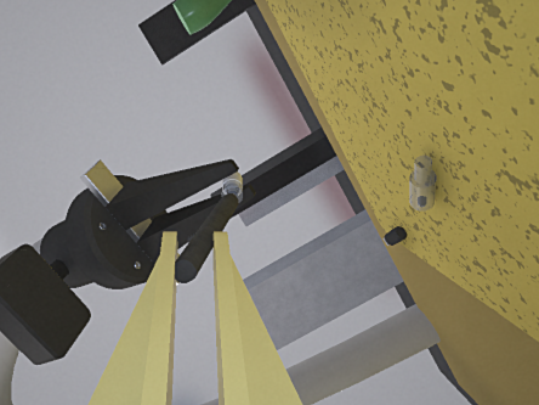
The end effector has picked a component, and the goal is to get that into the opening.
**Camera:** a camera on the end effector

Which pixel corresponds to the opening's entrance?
[232, 195]
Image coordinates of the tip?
[232, 197]
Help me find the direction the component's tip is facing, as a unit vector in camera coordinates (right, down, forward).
[0.29, -0.33, 0.90]
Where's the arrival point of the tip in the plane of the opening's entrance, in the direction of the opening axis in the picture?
[232, 195]
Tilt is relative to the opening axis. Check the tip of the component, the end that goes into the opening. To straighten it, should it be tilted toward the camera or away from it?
Toward the camera
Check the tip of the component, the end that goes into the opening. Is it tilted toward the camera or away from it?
Away from it
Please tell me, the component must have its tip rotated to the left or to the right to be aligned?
To the left.
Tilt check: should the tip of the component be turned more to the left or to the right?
left
